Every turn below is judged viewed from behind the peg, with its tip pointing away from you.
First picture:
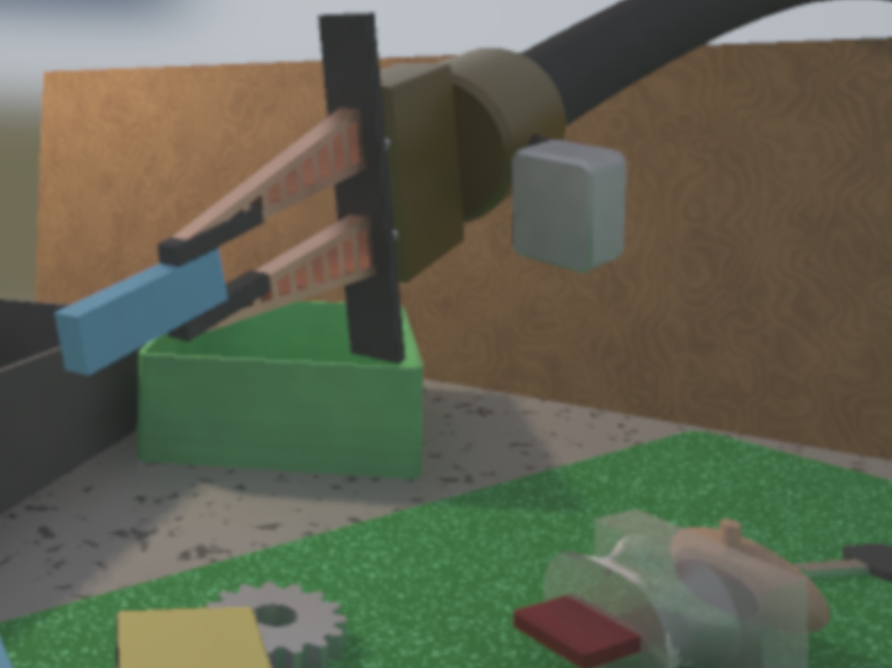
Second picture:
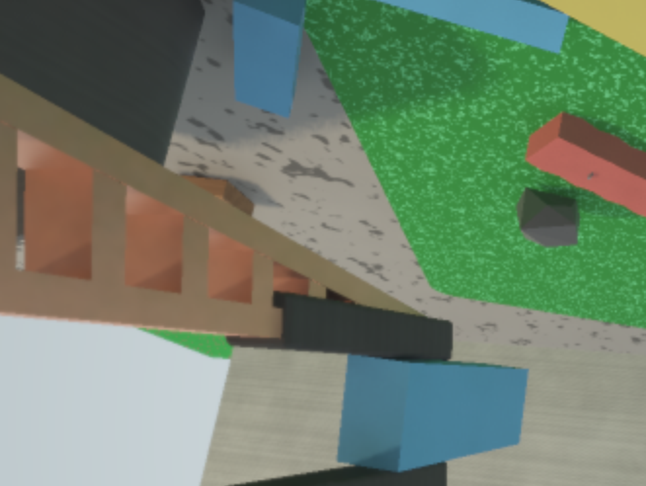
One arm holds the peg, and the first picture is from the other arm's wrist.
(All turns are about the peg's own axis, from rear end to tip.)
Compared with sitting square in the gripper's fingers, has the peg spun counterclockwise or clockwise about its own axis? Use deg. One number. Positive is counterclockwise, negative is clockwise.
-5
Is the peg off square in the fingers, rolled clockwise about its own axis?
Yes
